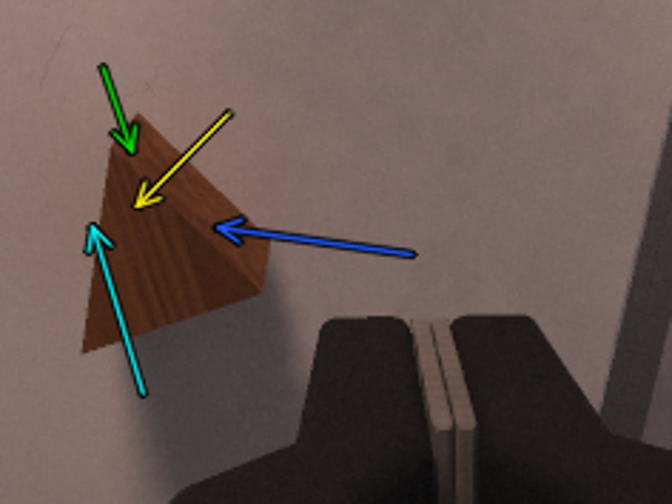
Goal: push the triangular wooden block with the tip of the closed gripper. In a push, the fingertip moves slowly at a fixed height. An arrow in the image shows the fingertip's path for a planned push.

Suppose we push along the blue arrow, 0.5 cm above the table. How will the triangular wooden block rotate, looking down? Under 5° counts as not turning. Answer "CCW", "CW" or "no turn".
CW
